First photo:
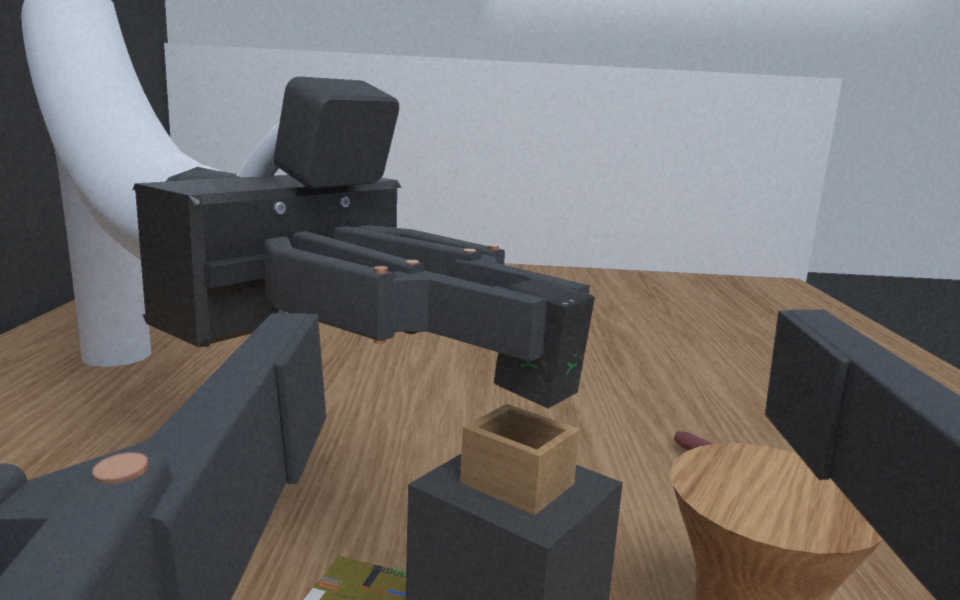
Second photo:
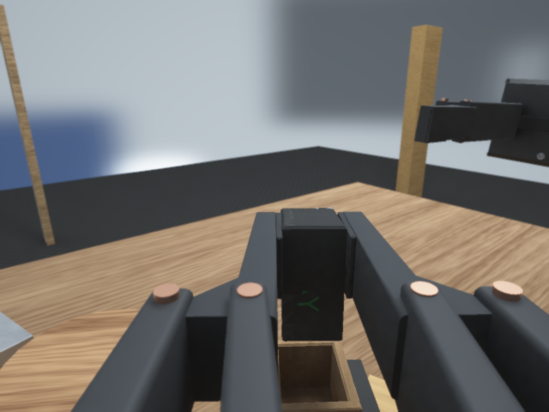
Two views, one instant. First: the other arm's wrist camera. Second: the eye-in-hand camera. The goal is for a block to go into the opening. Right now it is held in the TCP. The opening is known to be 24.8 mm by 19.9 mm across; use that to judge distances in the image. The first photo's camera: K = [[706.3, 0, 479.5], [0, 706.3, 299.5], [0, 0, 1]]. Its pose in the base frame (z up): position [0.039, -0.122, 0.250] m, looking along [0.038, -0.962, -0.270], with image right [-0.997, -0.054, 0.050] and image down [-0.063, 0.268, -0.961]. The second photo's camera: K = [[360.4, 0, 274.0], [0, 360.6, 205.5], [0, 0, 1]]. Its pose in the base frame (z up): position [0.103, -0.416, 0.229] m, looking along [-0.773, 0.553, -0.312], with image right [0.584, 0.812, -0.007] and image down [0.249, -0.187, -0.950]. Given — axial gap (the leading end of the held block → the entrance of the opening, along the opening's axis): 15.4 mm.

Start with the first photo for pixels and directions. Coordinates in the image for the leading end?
[535, 389]
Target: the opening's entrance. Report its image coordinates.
[521, 427]
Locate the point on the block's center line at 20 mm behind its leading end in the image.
[543, 336]
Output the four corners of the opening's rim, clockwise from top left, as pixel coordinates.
[476, 425], [508, 408], [566, 428], [536, 448]
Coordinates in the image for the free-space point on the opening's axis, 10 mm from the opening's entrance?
[523, 400]
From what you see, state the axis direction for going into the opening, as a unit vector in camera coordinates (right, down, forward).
[-0.05, 0.96, 0.27]
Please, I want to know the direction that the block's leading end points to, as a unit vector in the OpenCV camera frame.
[-0.12, 0.94, 0.32]
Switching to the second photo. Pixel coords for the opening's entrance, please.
[309, 369]
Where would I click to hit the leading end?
[308, 322]
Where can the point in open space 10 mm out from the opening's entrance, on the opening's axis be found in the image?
[310, 344]
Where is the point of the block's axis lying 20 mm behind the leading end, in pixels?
[309, 265]
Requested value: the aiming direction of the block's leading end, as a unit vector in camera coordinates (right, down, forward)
[0.01, 0.97, 0.23]
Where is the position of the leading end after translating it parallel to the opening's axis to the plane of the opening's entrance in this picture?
[307, 360]
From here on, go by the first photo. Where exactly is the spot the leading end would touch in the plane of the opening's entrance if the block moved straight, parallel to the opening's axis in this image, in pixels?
[532, 430]
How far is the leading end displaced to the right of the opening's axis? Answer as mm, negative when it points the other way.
+4
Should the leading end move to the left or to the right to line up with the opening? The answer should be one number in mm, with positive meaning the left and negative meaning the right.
+4
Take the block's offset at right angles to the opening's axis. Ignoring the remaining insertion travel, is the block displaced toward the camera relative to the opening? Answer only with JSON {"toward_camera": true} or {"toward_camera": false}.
{"toward_camera": true}
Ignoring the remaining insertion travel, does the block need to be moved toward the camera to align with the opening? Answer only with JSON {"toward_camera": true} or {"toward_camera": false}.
{"toward_camera": false}
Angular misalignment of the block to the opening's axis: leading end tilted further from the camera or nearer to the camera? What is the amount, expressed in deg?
3° further
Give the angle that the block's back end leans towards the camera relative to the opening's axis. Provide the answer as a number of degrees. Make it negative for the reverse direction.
+3
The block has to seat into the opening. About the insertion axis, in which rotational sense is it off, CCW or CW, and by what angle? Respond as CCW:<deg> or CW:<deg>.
CW:2
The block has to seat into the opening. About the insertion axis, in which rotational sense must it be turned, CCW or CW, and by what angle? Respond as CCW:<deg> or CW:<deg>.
CCW:2
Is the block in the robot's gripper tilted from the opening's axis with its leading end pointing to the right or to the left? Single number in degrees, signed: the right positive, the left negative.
-4
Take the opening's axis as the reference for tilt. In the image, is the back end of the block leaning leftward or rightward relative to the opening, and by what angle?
Rightward, 4°
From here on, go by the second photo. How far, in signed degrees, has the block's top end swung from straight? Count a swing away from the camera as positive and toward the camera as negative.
+5°
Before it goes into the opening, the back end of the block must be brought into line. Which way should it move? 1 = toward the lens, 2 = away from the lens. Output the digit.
1
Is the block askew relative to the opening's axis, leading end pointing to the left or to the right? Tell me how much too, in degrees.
1° right
